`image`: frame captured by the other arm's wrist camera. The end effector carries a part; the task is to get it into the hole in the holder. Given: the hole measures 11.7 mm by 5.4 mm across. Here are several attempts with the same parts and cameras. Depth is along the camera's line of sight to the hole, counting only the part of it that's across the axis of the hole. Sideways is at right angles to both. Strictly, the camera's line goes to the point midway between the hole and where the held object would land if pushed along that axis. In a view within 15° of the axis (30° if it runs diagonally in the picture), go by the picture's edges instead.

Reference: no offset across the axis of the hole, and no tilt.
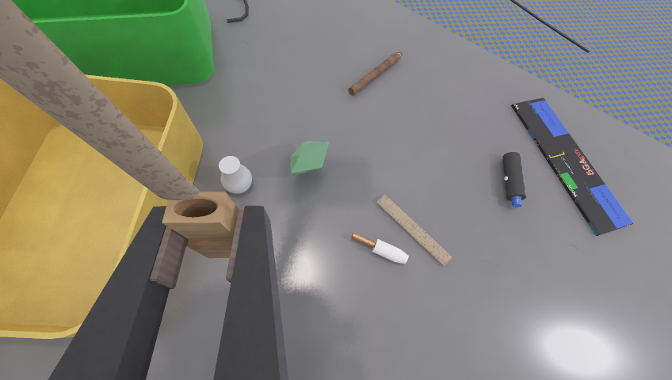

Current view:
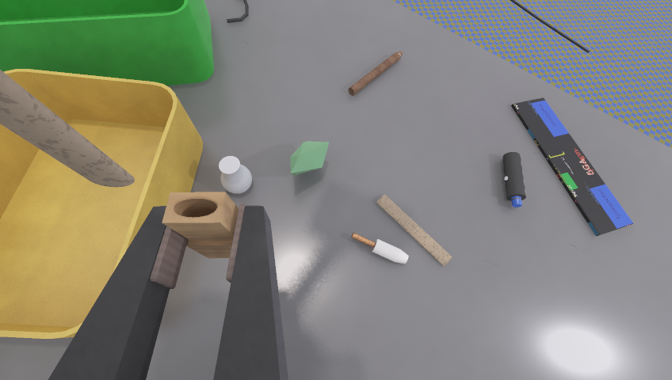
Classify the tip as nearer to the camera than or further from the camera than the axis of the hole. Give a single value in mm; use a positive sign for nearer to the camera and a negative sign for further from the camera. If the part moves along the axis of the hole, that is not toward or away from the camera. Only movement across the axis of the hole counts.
-6

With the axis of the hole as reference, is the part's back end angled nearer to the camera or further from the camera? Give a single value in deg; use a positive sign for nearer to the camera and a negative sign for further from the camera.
+2

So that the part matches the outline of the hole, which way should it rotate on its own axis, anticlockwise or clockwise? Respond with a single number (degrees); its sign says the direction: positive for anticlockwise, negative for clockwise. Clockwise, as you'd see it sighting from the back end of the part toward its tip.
+9

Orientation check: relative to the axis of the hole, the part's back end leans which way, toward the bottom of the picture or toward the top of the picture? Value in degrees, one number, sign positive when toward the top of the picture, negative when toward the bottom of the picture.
+1
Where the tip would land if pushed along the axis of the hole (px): [162, 212]
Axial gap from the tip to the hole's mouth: 20 mm
